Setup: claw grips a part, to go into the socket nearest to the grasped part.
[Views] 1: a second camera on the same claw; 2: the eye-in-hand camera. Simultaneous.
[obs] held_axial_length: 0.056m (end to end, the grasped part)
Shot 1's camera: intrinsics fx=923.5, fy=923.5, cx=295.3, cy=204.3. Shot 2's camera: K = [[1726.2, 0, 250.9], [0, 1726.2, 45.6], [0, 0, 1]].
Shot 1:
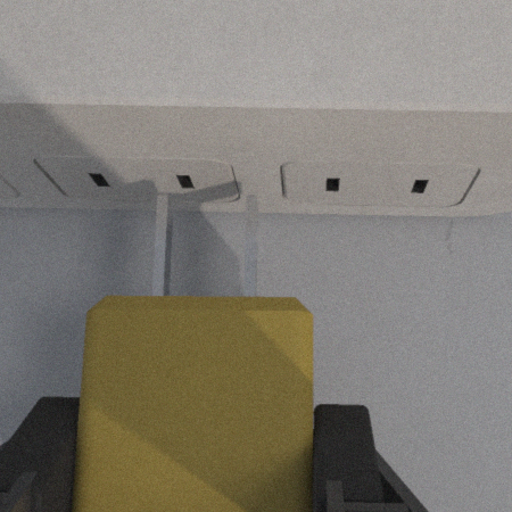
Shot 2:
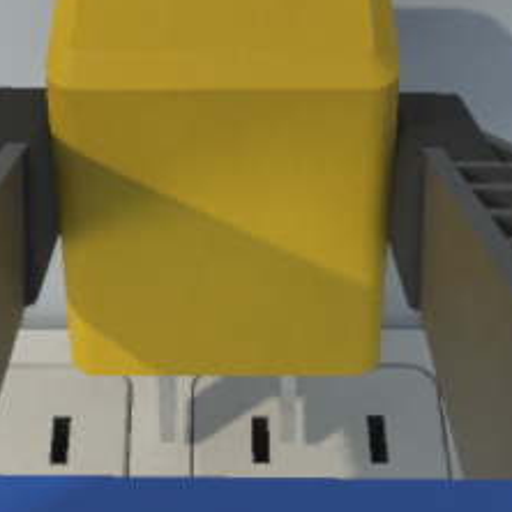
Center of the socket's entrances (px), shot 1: (142, 181)
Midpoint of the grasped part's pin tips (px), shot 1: (209, 199)
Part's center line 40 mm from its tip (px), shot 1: (198, 485)
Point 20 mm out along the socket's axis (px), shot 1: (132, 316)
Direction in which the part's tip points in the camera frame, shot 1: [0.01, -0.96, 0.29]
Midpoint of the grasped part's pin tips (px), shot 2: (227, 421)
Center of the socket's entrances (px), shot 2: (319, 439)
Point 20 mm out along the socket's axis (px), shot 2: (327, 307)
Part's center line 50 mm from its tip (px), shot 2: (223, 54)
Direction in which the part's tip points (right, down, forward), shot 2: [0.00, 0.79, 0.61]
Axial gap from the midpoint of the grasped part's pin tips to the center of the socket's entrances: 2.6 mm
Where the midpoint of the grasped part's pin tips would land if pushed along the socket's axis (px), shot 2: (227, 437)
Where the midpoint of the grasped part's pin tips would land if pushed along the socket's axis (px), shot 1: (210, 182)

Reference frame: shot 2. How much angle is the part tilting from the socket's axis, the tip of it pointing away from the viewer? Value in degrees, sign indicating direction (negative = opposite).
2

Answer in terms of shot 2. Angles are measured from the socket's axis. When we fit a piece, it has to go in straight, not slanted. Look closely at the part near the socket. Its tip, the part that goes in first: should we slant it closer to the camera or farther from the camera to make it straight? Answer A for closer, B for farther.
A

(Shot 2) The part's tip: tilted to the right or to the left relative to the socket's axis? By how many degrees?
Right, 1°
